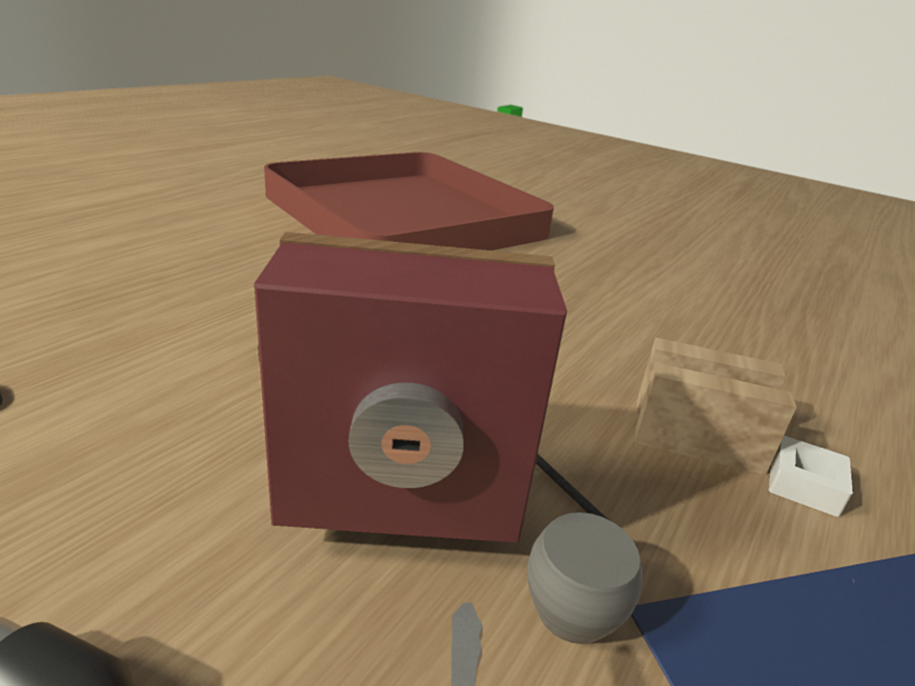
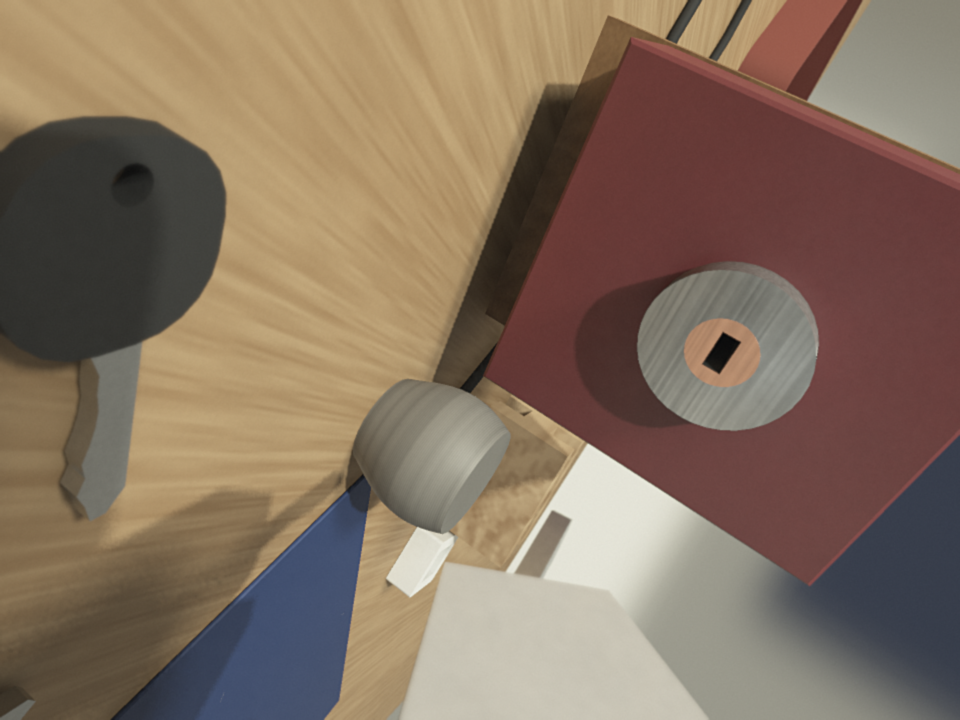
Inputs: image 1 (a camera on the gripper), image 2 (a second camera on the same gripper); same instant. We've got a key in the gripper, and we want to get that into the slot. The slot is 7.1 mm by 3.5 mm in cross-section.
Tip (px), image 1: [468, 607]
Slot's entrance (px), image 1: [406, 444]
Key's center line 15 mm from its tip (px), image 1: [469, 676]
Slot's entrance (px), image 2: [721, 353]
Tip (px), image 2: [561, 519]
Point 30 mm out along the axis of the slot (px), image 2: [682, 426]
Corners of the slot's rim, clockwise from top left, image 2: [722, 331], [741, 341], [719, 374], [701, 364]
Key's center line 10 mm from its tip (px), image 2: [535, 565]
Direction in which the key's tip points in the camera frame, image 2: [0.42, -0.36, 0.83]
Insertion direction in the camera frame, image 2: [0.47, -0.34, 0.81]
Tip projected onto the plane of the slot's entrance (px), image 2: [643, 401]
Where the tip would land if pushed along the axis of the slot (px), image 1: [465, 470]
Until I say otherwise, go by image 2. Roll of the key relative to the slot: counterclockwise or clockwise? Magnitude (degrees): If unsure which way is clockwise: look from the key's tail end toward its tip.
Counterclockwise, 7°
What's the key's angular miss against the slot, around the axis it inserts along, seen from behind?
7 degrees counterclockwise
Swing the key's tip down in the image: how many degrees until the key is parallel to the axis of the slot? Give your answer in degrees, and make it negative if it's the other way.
+1
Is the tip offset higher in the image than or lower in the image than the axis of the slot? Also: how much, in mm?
Lower, 12 mm
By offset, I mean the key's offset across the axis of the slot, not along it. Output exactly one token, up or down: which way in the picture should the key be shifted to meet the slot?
up
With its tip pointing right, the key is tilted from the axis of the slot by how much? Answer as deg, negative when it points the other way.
-3
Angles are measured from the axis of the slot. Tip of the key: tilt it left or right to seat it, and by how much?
Right by 3°
